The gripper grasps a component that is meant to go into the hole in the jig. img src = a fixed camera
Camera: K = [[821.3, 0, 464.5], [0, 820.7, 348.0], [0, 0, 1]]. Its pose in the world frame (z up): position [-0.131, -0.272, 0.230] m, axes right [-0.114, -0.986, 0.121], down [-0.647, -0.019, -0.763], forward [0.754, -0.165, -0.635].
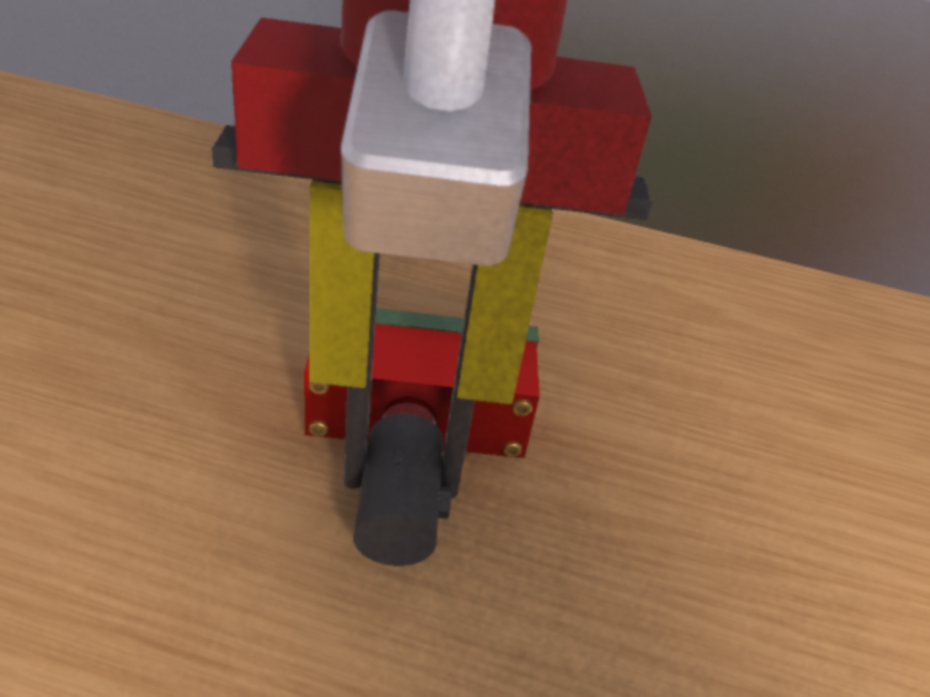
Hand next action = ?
It's lined up and straight, so push it straight in.

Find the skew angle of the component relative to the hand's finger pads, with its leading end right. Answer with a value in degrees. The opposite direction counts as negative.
0

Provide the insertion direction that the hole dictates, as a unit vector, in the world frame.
[0.99, -0.14, 0.00]

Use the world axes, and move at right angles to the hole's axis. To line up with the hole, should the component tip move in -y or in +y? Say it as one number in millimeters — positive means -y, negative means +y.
0.1

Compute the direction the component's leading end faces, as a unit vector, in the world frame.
[0.99, -0.14, 0.00]

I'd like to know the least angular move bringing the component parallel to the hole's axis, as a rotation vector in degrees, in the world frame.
[0, 0, 0]
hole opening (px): x=409, y=416
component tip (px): x=408, y=421
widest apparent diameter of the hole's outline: 54 px
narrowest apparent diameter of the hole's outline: 38 px
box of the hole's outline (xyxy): [382, 396, 436, 435]
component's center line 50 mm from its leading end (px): x=395, y=532
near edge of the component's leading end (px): x=410, y=403
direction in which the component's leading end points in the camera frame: [0.03, -0.64, 0.77]
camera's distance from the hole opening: 30.4 cm
